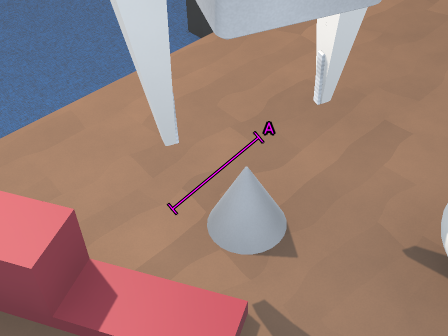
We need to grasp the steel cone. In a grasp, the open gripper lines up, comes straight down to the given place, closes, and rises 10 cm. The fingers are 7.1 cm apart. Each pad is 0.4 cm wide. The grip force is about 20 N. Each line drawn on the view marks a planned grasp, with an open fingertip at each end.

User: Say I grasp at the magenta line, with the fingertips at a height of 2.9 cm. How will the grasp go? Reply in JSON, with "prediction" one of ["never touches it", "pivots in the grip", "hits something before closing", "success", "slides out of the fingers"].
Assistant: {"prediction": "never touches it"}
